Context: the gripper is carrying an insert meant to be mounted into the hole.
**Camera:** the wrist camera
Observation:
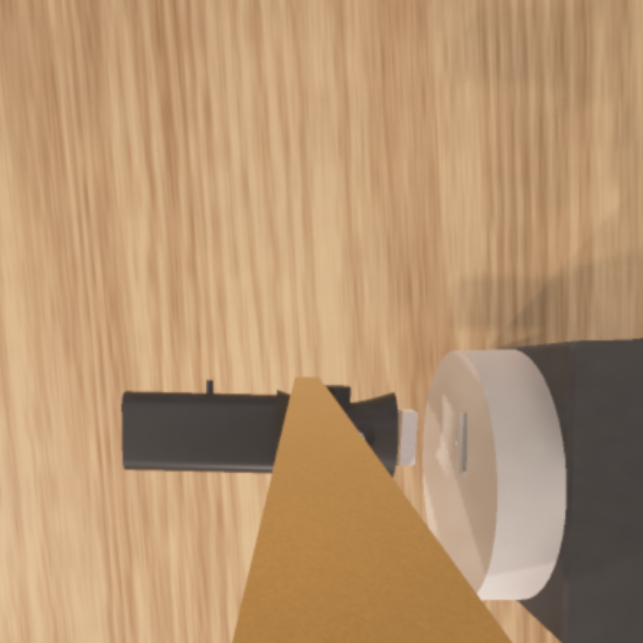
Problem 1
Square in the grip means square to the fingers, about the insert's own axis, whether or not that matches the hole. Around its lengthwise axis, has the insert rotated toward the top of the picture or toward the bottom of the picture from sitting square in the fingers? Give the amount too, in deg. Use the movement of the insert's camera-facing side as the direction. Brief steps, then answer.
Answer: Across its tip, its midline runs from (413,462) to (416,412)
Square in the fingers, that would run from (411,459) to (418,414)
So it's rolled about 20° toward the top of the picture
=> 20° up

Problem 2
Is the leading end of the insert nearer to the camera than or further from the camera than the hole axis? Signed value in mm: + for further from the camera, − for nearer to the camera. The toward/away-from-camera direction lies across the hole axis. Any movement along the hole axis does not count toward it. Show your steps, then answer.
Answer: Tip at (414,437), hole at (463,443)
Gap along the axis ≈ 9.0 mm
Pushed straight in, it lands at (447,437)
Its miss has a component of 15.6 px further from the camera
Scale that way ≈ 1.12 px/mm
Offset = 15.6 / 1.12 = 13.9 mm
=> +13.9

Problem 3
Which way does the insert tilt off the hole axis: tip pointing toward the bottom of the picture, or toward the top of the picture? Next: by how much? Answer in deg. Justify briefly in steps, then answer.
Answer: Tip at (414,437)
50 mm back along its center line: (234,433)
If it were straight, that would be at (234,441)
The difference has a component of 8.0 px toward the top of the picture
At about 3.61 px/mm, that's 8.0 / 3.61 = 2.2 mm
Its tail end leans asin(2.2 / 50) = 3° that way, so its tip points toward the bottom of the picture
=> 3° down
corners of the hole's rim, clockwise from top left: (460,412), (466,414), (465,475), (459,472)
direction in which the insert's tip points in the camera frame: [1.00, 0.02, 0.00]
